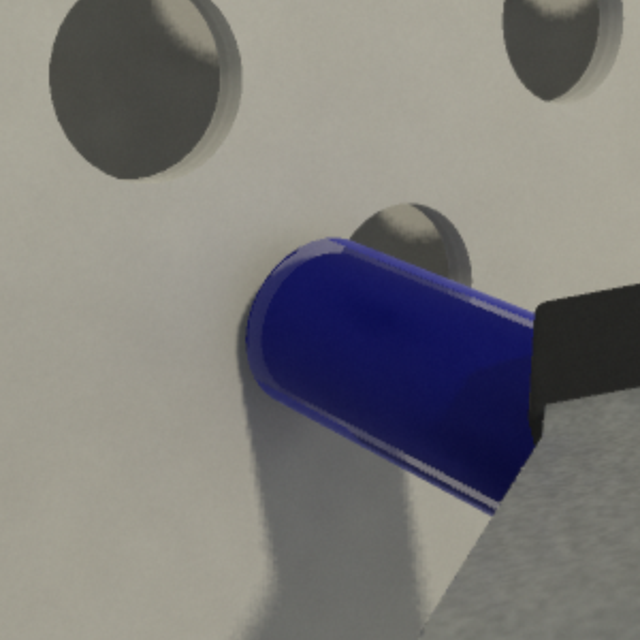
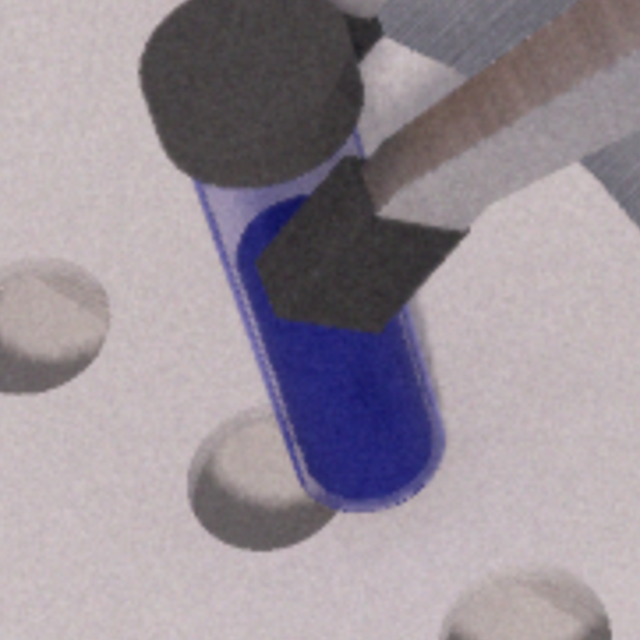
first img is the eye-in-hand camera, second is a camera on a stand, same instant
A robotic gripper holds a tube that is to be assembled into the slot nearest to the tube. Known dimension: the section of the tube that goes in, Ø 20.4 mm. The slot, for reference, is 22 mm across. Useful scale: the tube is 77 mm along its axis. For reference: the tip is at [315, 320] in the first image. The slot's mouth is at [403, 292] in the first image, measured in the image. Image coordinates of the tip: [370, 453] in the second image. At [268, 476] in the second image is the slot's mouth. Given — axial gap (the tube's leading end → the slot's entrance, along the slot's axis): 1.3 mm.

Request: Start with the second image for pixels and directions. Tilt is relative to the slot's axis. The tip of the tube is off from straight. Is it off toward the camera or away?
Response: toward

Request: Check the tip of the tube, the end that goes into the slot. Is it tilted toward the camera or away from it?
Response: Toward the camera

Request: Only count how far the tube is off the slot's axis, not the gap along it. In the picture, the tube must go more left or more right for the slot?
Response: More left
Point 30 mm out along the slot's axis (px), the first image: [574, 333]
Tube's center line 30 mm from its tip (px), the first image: [490, 401]
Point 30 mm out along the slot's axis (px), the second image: [223, 361]
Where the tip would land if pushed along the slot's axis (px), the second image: [372, 458]
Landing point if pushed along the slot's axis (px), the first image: [309, 319]
